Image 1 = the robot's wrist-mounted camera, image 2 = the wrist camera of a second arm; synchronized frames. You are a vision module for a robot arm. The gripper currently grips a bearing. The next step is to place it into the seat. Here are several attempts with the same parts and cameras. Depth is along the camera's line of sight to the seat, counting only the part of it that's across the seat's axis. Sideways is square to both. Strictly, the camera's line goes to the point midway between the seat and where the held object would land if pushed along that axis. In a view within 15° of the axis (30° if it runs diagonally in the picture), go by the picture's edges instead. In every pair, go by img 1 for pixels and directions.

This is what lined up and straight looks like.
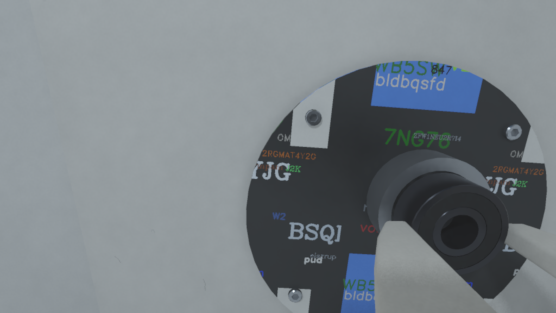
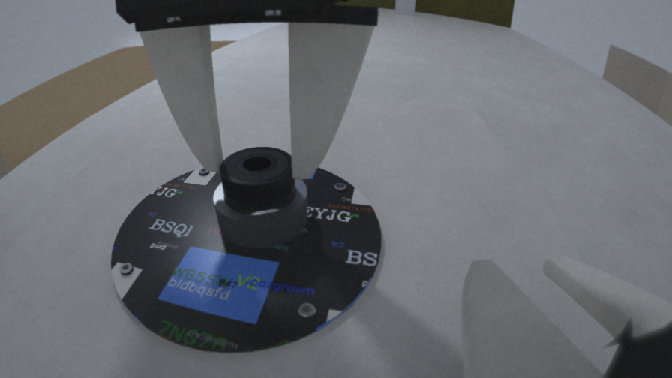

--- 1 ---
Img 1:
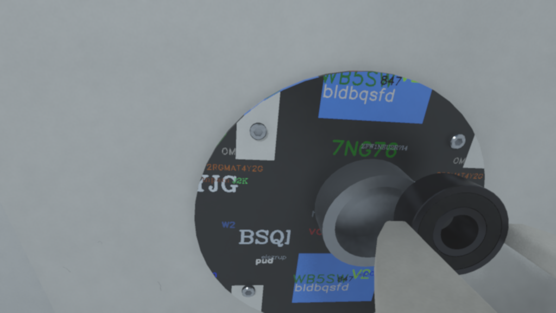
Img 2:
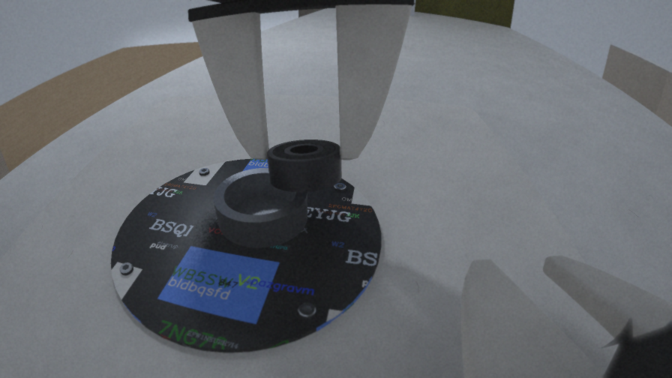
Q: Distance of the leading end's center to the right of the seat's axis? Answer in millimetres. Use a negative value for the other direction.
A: 20.1
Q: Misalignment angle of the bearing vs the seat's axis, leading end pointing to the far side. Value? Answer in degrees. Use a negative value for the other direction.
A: 11
